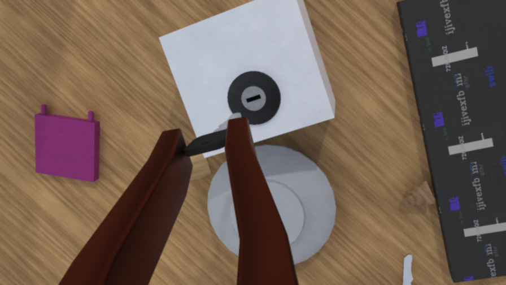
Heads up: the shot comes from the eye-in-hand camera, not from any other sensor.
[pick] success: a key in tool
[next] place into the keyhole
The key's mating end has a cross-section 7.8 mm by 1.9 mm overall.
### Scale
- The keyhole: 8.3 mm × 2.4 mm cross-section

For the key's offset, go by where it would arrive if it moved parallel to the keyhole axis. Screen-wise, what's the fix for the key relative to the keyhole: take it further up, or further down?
Take it further up on the screen.

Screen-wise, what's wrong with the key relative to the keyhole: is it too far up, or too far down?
It's too far down on the screen.

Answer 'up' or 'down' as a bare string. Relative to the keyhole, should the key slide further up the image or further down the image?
up

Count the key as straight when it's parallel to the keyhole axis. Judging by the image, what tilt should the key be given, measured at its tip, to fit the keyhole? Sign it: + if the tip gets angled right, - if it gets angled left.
-3°

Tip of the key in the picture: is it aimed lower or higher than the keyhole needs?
higher

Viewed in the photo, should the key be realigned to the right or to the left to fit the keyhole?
Right

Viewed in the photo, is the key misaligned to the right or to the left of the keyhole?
Left

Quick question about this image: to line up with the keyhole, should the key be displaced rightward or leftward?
It should be displaced rightward.

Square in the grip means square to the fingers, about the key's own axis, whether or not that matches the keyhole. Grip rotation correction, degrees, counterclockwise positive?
-7°

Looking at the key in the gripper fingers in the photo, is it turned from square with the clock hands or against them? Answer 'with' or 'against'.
against

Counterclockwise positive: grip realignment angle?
-7°
